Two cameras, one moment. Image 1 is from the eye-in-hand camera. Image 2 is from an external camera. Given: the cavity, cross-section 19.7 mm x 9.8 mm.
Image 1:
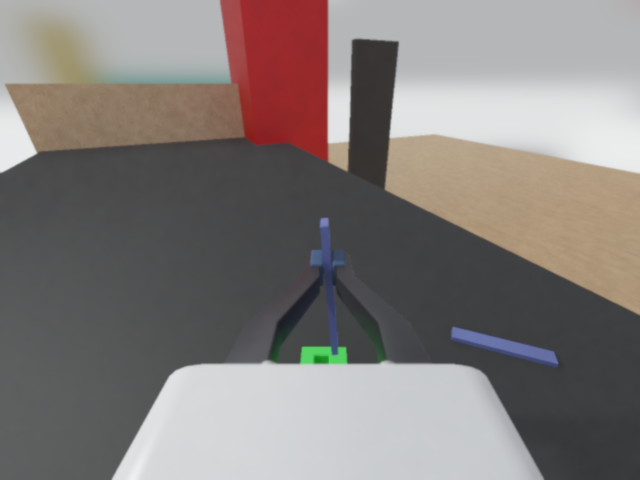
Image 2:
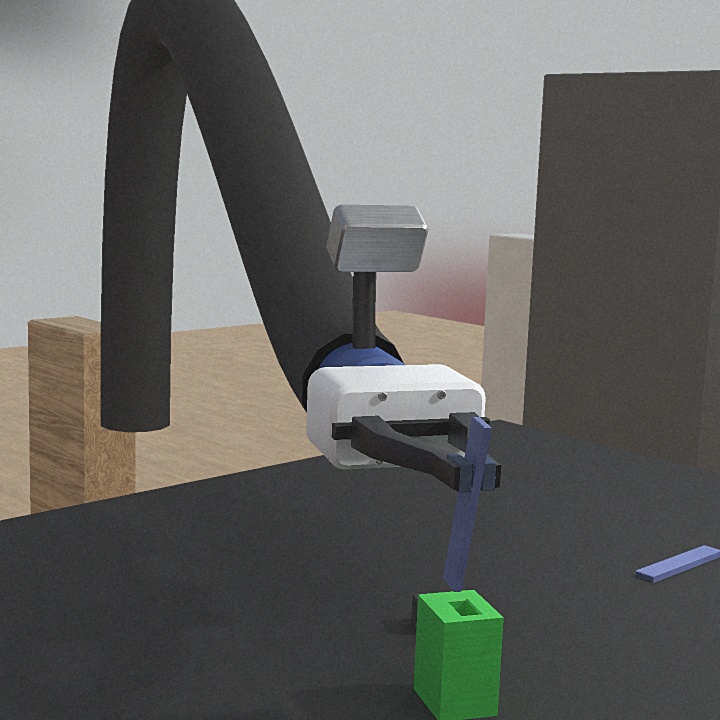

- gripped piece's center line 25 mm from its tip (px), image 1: (332, 315)
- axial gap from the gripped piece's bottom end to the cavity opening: 14 mm
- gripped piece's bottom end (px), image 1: (334, 347)
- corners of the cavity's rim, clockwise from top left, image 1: (314, 354), (328, 354), (328, 380), (313, 380)

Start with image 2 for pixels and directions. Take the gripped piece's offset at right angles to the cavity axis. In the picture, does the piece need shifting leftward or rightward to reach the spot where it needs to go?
It needs shifting rightward.

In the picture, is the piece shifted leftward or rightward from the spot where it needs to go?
It's shifted leftward.
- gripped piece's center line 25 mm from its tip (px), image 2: (460, 538)
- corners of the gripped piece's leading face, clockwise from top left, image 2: (443, 579), (450, 579), (460, 591), (453, 591)

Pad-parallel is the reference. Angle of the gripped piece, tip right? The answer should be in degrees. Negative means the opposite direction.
-4.3

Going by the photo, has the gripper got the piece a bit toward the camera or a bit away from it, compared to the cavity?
A bit toward the camera, 7 mm.

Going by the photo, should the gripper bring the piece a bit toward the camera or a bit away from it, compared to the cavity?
A bit away from the camera, 7 mm.
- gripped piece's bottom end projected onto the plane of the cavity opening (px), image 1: (334, 362)
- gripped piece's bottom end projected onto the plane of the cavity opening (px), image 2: (450, 611)
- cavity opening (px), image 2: (464, 607)
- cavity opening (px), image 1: (321, 367)
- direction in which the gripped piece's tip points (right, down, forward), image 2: [-0.14, 0.95, 0.27]

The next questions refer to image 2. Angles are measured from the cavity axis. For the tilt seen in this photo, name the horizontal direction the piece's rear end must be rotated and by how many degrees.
Left, 6.7°

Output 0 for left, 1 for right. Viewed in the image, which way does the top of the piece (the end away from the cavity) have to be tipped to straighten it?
0

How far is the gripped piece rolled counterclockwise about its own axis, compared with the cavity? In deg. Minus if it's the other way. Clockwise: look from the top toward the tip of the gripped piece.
0.4
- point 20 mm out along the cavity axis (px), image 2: (466, 568)

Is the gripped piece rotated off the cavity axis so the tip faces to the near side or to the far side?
far side
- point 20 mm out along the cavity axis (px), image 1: (321, 345)
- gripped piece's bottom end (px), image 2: (451, 585)
